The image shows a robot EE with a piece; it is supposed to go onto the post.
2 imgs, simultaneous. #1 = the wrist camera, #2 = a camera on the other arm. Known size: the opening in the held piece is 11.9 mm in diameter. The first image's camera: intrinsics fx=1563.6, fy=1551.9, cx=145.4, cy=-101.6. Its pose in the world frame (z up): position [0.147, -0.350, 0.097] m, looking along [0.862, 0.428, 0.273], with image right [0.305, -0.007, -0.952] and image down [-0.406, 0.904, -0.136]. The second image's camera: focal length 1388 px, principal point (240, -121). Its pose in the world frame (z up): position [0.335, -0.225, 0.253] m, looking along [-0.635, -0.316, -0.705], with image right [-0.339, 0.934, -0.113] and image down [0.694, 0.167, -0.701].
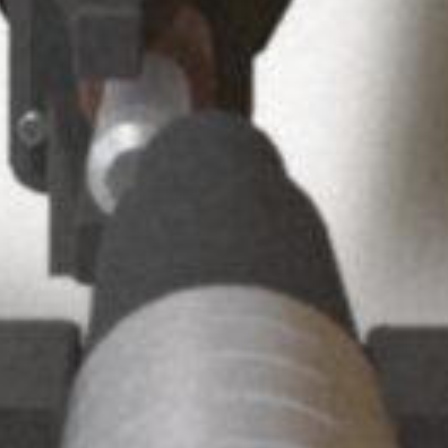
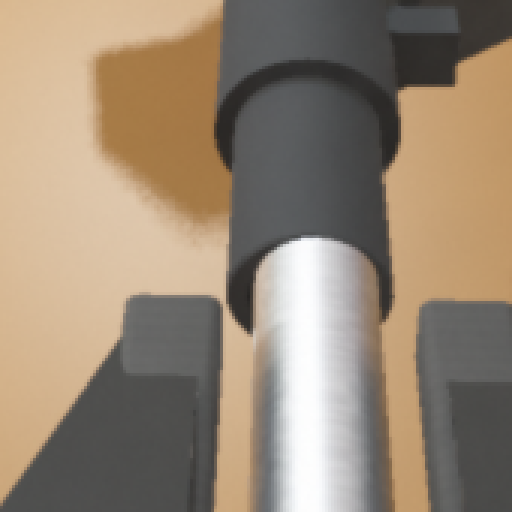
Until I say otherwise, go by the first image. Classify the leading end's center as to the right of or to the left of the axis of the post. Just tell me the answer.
right

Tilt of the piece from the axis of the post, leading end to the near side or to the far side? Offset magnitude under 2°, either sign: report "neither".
neither

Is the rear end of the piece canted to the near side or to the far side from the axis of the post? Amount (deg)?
0.0°
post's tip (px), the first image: (138, 178)
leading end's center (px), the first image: (211, 185)
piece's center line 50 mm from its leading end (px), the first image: (224, 388)
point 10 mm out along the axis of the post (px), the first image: (135, 207)
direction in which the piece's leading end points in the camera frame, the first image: [0.02, -0.11, 0.99]
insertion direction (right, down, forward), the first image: [0.02, -0.11, 0.99]
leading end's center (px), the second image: (309, 298)
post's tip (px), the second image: (316, 267)
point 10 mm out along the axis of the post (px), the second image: (314, 190)
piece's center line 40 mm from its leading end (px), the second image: (306, 46)
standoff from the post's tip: 3.5 mm
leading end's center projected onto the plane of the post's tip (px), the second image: (309, 326)
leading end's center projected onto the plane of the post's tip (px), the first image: (211, 175)

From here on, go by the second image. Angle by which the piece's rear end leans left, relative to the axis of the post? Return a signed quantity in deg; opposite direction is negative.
0.0
